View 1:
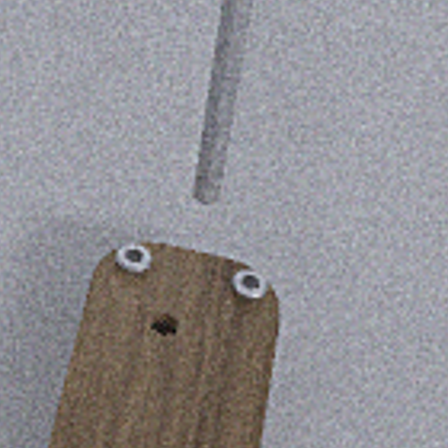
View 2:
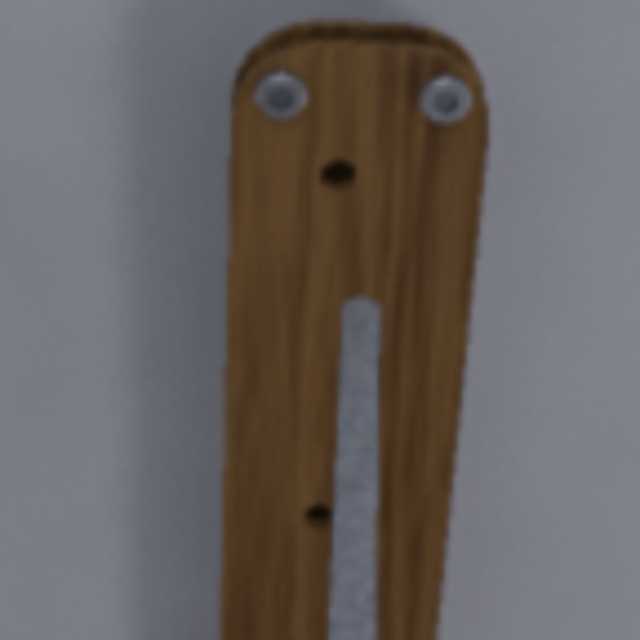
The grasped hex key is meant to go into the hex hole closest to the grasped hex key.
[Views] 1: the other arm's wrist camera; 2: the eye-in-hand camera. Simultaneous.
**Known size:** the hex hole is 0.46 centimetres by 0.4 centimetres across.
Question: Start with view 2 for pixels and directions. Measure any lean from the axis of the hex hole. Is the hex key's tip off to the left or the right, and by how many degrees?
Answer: The right, 3.9°
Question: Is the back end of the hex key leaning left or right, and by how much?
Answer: Left, 3.9°
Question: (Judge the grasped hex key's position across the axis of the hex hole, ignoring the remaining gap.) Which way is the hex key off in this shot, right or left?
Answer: It's off to the right.
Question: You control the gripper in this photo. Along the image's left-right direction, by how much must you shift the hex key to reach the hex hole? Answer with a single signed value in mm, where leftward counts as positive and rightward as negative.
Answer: +1.3 mm
